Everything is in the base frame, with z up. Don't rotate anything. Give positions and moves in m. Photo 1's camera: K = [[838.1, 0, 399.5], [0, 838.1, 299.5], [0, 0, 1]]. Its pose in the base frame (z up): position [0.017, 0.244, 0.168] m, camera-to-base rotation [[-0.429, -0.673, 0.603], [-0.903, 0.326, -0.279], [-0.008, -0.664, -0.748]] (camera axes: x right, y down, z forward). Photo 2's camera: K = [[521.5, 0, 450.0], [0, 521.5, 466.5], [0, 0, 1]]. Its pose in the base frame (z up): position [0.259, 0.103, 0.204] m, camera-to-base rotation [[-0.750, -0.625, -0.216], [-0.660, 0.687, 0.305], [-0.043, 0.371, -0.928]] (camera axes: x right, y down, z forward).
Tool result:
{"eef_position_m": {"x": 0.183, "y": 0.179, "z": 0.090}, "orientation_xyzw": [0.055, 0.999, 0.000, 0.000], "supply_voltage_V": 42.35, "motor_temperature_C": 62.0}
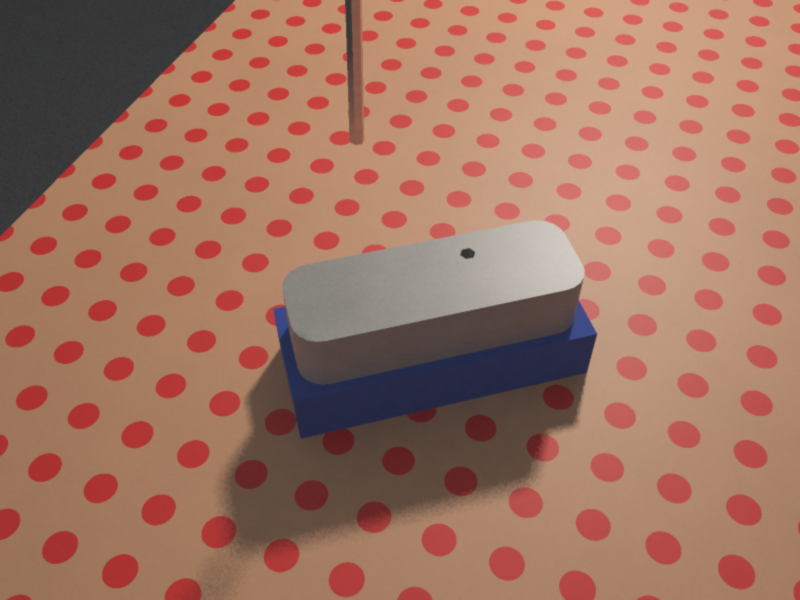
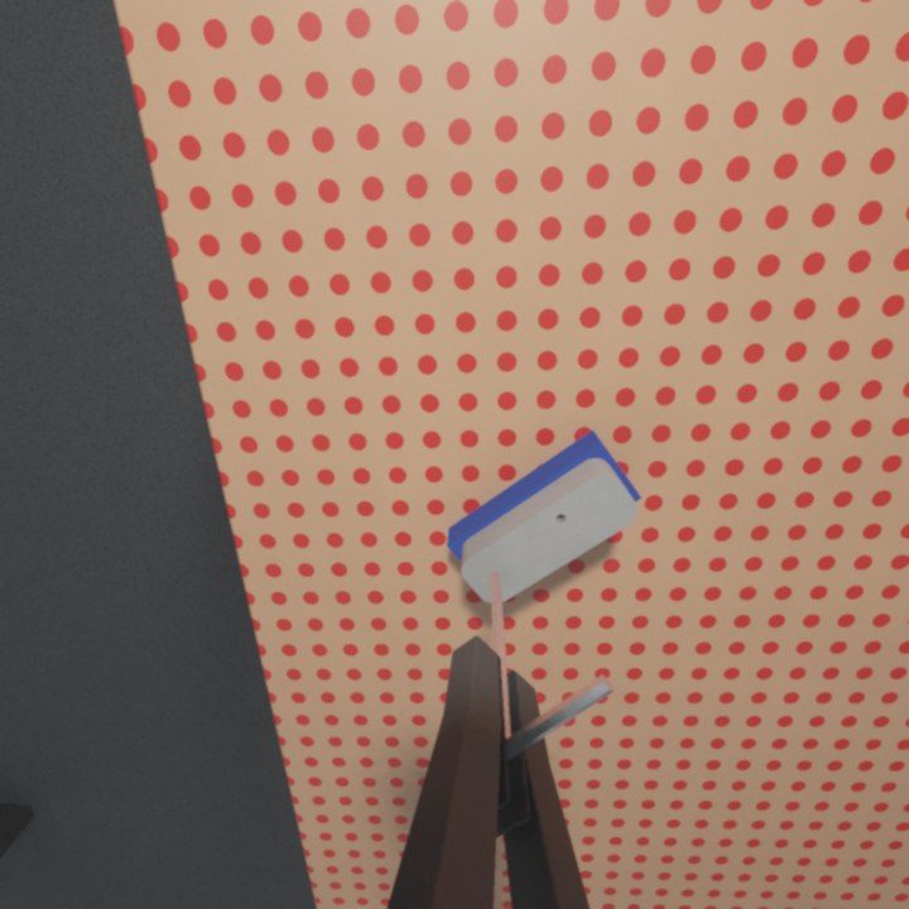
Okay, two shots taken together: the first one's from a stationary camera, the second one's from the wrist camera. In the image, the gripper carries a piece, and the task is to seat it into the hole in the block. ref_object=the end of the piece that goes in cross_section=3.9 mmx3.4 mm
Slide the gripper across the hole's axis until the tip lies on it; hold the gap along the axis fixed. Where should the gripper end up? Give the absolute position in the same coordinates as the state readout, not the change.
{"x": 0.165, "y": 0.154, "z": 0.090}
